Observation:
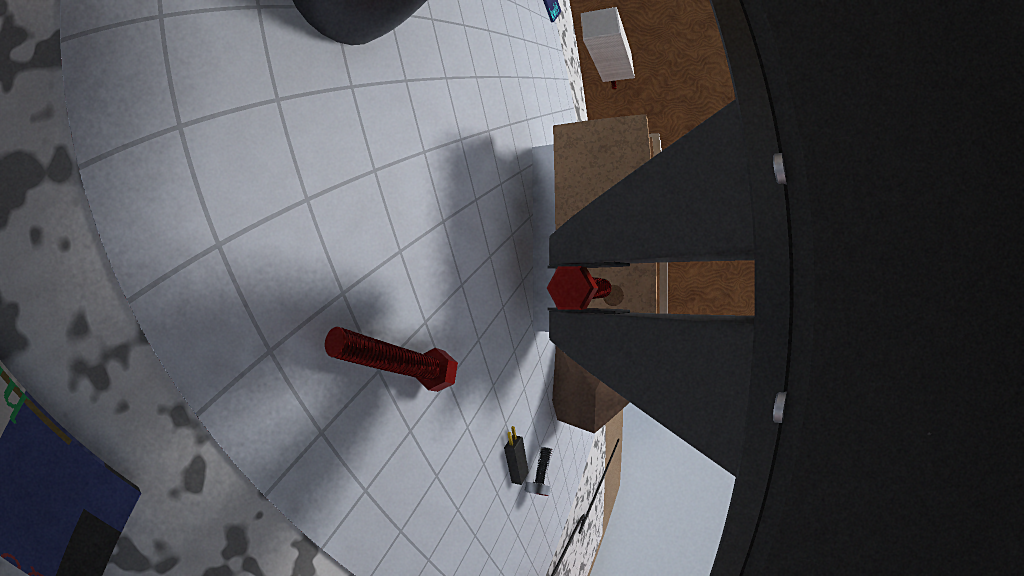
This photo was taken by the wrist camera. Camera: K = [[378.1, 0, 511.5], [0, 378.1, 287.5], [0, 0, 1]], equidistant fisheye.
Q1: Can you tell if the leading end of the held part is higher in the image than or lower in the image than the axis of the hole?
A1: higher
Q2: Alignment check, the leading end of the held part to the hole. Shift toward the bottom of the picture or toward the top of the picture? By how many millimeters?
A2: down, 2.5 mm
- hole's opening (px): [613, 295]
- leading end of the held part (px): [602, 288]
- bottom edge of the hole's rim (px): [613, 306]
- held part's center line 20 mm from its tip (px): [587, 288]
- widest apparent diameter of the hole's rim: 22 px
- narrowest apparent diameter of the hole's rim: 21 px
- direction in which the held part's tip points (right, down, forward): [0.43, 0.00, 0.90]
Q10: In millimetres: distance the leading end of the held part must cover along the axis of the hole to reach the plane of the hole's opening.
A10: Unclear from nearly end-on: probably 2 to 16 mm. A look from the side would settle it.
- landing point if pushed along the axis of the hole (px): [609, 288]
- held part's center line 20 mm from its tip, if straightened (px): [587, 288]
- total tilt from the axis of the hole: 0°
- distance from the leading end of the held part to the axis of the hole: 2.8 mm
